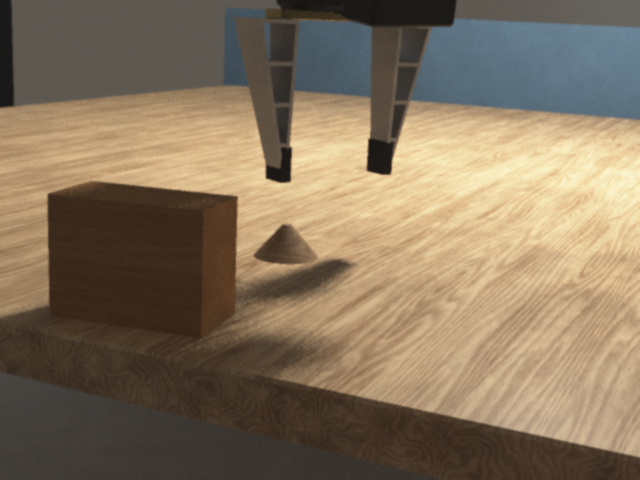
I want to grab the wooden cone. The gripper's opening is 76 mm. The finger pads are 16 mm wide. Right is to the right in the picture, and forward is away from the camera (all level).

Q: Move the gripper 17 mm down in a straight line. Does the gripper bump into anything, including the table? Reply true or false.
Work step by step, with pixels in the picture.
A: Path of the gripper's tip: [330, 176] to [329, 200]
Height above the table: 56 mm to 40 mm
Nothing is in the way.
Answer: false
